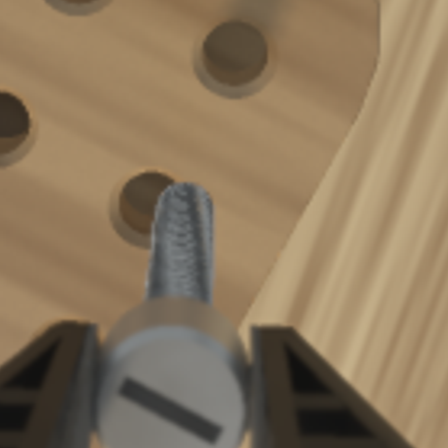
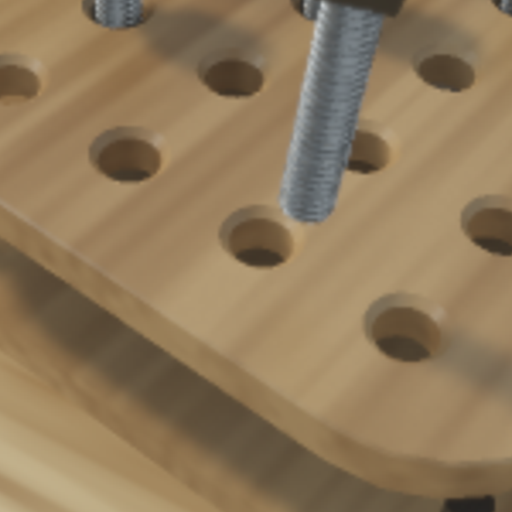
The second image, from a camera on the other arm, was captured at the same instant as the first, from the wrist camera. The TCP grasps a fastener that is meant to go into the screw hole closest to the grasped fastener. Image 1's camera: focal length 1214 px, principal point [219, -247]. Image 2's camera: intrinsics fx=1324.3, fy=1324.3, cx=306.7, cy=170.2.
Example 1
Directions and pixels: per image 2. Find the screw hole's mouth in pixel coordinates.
[262, 236]
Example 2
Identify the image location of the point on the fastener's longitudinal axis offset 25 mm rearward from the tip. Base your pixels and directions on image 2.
[350, 17]
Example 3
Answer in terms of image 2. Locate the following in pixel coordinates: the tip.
[306, 204]
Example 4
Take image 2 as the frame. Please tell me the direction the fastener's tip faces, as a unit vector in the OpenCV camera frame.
[-0.16, 0.69, 0.71]
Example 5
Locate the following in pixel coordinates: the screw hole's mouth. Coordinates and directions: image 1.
[151, 207]
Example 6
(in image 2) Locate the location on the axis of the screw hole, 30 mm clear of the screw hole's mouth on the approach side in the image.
[283, 24]
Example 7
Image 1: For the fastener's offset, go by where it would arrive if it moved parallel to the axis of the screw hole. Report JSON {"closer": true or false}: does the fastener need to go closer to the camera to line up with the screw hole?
{"closer": false}
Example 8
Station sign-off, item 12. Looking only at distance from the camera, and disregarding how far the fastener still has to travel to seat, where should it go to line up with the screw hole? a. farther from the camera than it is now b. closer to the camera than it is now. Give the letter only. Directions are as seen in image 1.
a
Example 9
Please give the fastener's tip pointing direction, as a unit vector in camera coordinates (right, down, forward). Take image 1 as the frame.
[0.00, 0.01, 1.00]
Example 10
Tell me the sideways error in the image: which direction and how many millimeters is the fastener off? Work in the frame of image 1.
Right, 3.6 mm
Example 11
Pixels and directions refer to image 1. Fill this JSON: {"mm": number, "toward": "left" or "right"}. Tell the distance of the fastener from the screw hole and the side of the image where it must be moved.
{"mm": 3.6, "toward": "left"}
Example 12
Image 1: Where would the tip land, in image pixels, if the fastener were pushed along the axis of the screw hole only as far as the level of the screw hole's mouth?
[188, 167]
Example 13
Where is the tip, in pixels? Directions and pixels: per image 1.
[185, 209]
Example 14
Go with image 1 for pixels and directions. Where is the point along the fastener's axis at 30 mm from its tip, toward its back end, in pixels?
[174, 351]
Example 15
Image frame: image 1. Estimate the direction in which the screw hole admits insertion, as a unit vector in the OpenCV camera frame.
[0.00, -0.06, 1.00]
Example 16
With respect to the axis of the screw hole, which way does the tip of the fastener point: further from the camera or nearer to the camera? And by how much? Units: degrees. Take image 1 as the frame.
Further, 4 deg
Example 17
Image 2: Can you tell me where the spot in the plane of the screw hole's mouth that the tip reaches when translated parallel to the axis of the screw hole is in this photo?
[297, 271]
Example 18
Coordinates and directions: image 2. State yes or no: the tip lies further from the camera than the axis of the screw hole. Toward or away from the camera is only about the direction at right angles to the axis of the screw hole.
No
